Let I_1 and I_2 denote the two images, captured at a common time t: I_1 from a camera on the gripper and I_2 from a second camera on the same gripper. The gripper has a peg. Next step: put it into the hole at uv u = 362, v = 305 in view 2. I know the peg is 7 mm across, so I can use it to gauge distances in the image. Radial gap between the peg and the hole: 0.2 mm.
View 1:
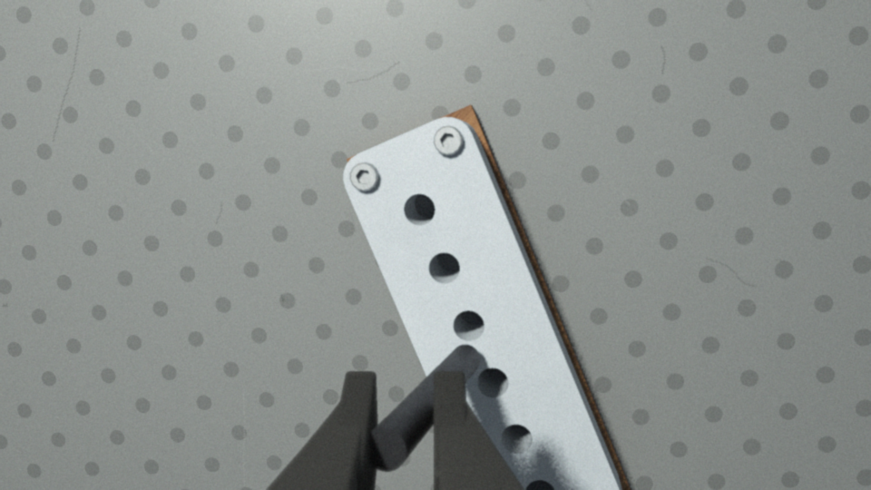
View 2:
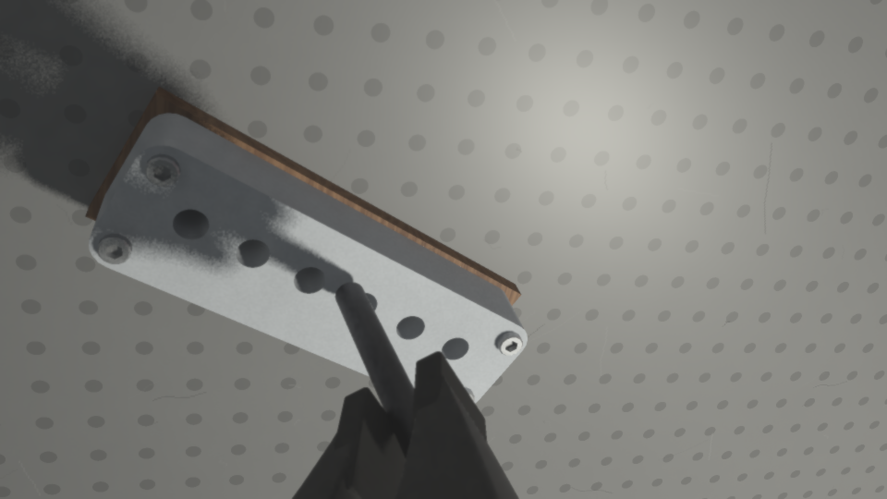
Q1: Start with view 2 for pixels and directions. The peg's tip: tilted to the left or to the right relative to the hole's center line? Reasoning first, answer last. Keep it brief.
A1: Tip at (349, 294)
30 mm back along its center line: (386, 372)
If it were straight, that would be at (367, 378)
The difference has a component of 19.8 px to the right
At about 4.99 px/mm, that's 19.8 / 4.99 = 4.0 mm
Its rear end leans asin(4.0 / 30) = 8° that way, so its tip points to the left
Answer: left
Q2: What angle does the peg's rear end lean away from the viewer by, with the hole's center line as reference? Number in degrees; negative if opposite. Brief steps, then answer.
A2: If it were straight, the peg would be seen about 35° from end-on
It's seen about 35° from end-on
Its rear end leans 35 - 35 = 0°
Answer: 0
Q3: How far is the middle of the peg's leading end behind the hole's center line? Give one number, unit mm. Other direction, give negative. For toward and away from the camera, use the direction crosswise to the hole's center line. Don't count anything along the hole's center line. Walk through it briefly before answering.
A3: View 2: tip at (349, 294), hole at (362, 305)
View 1: tip at (465, 358), hole at (468, 325)
Let g be the gap along the axis, d the offset away from view 2's camera, and s the offset to the right in view 2
s ≈ -2.4 mm
In view 2 it looks -3.1 mm out along the axis: 0.59 g + 0.81 d + 0.01 s = -3.1
In view 1 it looks 7.5 mm out along the axis: 0.25 g - 0.96 d - 0.09 s = 7.5
Solving: g = 3.8 mm, d = -6.6 mm
Answer: -6.6
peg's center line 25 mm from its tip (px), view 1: (440, 387)
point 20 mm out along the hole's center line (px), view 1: (461, 348)
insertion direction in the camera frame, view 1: [0.12, -0.13, 0.98]
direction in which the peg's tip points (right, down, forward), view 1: [0.24, -0.08, 0.97]
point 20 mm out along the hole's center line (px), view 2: (374, 356)
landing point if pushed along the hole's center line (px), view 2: (347, 285)
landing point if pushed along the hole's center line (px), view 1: (467, 354)
